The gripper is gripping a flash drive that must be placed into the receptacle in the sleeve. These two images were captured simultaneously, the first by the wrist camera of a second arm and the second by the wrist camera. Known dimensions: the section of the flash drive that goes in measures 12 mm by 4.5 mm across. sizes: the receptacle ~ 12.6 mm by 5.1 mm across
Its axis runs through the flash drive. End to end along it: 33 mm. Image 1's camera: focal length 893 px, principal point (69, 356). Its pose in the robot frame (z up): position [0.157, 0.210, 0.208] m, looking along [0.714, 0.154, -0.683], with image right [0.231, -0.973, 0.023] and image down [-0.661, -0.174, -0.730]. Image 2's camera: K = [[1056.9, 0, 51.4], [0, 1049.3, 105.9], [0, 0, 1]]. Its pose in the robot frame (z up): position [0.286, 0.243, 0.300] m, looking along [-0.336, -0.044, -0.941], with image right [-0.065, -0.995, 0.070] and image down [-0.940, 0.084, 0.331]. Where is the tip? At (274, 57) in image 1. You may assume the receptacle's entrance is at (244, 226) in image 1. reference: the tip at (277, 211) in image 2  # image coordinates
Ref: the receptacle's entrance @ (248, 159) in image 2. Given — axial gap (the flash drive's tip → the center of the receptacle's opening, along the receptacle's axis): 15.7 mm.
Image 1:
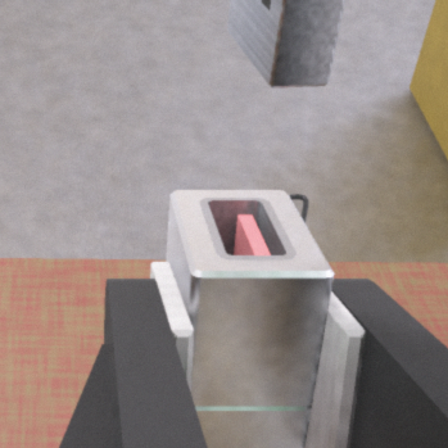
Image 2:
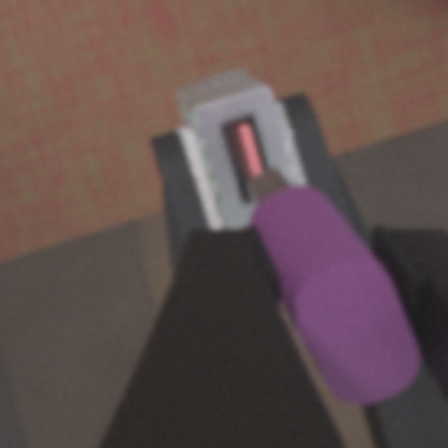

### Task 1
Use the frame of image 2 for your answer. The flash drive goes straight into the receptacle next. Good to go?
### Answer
Not yet. Tilt the flash drive's rear end 3° to the left and 8° toward the top of the picture, pivoting on its tip. Roll it 7° clockwise, as seen from its rear end. Move the flash drive 1 mm to the left and 4 mm toward the top of the picture. Then slide it straight in.

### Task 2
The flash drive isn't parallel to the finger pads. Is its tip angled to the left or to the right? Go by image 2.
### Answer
Left

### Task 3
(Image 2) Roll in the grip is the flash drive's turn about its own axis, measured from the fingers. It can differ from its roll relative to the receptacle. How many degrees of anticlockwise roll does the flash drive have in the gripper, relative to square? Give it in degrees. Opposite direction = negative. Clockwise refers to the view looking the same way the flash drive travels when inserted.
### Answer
25
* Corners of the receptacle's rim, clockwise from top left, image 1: (207, 200), (260, 200), (288, 256), (226, 256)
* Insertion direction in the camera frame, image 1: [0.00, 0.86, 0.52]
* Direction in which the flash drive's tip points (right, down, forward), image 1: [-0.01, 0.77, 0.63]
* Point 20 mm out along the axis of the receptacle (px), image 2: (275, 190)
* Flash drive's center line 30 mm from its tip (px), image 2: (348, 318)
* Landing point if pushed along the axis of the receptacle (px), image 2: (255, 185)
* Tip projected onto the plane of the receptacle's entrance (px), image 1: (252, 244)

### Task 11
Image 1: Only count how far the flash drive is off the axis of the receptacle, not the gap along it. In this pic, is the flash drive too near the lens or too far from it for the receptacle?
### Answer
Too near

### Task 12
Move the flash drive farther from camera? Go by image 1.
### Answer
Yes
